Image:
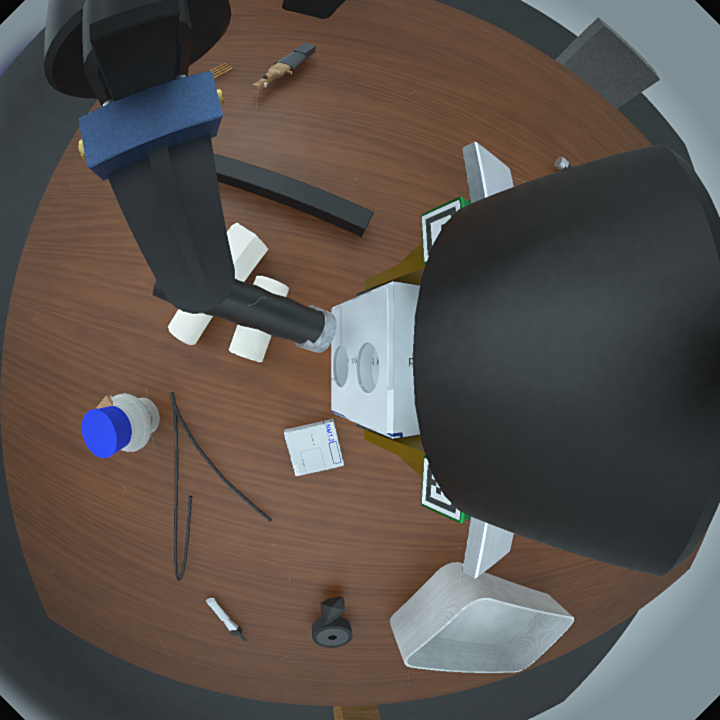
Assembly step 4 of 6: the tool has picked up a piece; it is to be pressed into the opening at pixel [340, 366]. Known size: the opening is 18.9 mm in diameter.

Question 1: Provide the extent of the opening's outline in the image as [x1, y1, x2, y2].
[332, 345, 348, 387]
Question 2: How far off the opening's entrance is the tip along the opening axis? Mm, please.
9.2 mm
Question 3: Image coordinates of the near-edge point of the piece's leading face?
(335, 333)
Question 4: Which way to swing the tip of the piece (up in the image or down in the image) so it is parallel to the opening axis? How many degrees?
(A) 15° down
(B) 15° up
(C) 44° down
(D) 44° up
B
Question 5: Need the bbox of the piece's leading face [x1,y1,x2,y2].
[313, 314, 336, 352]
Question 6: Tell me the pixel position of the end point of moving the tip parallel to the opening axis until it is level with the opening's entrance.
(344, 333)
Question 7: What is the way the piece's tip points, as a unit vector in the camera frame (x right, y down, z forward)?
[0.76, 0.25, 0.60]
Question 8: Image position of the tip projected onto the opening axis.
(320, 366)
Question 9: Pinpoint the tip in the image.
(324, 332)
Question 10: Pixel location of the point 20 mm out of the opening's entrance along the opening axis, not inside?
(296, 366)
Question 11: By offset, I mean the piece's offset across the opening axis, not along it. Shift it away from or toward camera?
Away
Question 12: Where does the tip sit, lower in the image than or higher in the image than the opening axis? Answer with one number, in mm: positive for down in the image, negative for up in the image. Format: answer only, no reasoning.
-14.4
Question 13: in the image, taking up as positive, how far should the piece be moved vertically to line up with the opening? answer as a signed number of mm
-14.4 mm
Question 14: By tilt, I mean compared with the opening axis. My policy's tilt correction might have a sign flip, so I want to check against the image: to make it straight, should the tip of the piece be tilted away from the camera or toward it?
The tip should be tilted toward the camera.
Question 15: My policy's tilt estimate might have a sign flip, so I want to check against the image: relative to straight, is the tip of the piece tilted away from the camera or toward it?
The tip is tilted away from the camera.
